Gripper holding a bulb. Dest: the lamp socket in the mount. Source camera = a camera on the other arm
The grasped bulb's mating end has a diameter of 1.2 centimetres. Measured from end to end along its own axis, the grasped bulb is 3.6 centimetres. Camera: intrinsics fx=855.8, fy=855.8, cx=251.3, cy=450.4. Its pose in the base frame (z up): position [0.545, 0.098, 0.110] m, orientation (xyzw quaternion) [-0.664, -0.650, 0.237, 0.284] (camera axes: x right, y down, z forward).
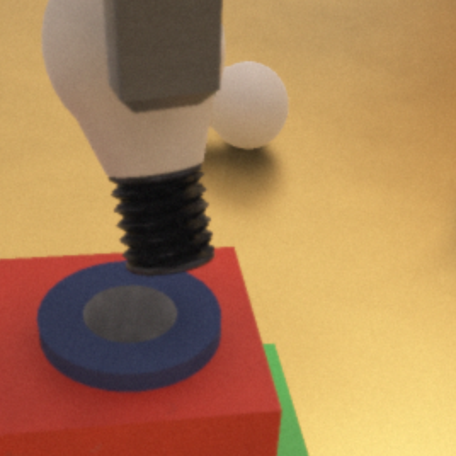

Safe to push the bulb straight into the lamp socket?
No. Swing the bulb's tail end 8.0° right and 20.4° toward the camera, pivoting on its bottom. Shift the bulb 0.55 cm left and 0.08 cm toward the camera. Then slide it straight in.
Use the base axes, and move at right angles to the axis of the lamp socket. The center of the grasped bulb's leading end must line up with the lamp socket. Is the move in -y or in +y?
-y
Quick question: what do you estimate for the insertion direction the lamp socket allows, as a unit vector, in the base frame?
[0.00, 0.00, -1.00]
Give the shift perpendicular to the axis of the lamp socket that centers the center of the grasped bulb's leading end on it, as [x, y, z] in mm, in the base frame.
[1.2, -5.5, 0.0]
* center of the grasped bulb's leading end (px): (170, 263)
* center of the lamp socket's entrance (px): (130, 313)
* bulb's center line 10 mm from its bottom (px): (157, 183)
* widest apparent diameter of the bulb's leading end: 89 px
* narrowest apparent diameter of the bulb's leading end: 22 px
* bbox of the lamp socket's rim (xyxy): [83, 285, 176, 342]
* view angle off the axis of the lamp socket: 52.4°
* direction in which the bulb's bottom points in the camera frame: [0.12, 0.88, 0.46]
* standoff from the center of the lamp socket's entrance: 0.72 cm
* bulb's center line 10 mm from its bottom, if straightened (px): (169, 193)
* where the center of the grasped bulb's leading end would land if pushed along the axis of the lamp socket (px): (171, 308)
